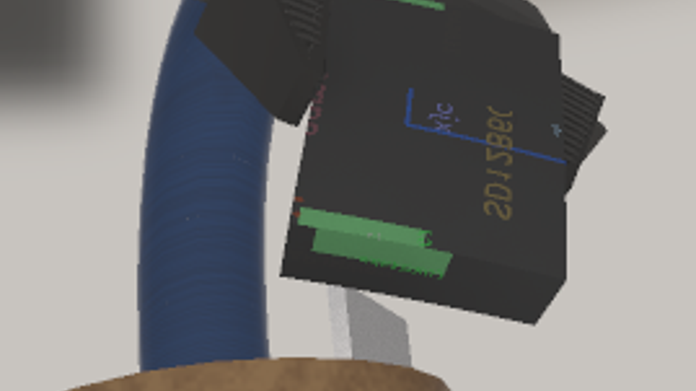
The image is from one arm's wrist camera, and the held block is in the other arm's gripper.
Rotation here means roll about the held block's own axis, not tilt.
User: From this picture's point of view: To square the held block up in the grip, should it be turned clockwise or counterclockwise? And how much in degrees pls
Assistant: Clockwise, 17°
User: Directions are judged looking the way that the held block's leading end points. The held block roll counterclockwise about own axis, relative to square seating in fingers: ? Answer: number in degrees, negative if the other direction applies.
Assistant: -17
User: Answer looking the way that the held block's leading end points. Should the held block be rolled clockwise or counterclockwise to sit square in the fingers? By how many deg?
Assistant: Counterclockwise, 17°
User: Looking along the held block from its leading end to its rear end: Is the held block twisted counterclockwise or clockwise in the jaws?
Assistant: Counterclockwise
